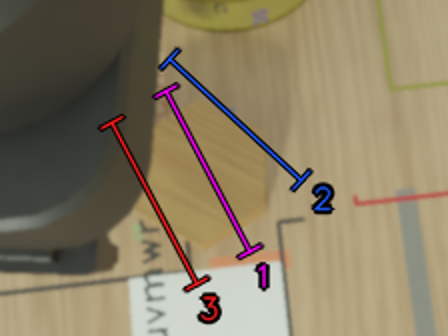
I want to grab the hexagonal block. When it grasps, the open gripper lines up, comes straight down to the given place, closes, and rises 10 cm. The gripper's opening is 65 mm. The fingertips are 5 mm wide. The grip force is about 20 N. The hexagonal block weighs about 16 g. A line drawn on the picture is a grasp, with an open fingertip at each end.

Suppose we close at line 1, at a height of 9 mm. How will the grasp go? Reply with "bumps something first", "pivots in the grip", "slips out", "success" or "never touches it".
success
